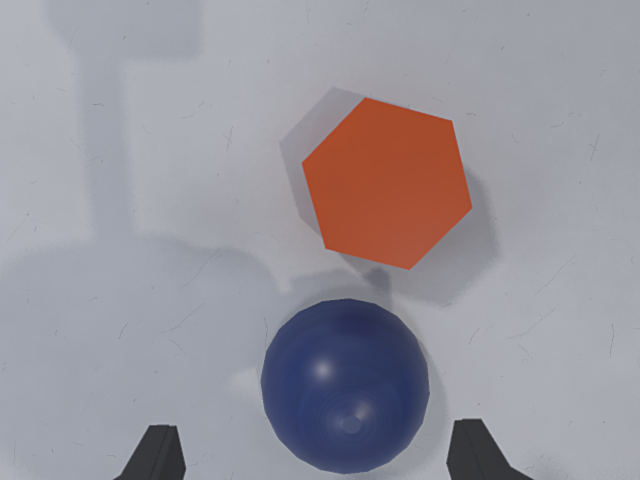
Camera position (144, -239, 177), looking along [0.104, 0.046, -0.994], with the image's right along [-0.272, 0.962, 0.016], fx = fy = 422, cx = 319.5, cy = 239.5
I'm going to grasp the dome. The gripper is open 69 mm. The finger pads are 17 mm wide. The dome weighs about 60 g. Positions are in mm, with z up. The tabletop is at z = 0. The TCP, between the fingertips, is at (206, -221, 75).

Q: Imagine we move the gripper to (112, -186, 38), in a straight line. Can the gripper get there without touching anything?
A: Yes.

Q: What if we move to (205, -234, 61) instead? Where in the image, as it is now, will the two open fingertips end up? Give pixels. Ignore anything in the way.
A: (152, 403) and (391, 399)
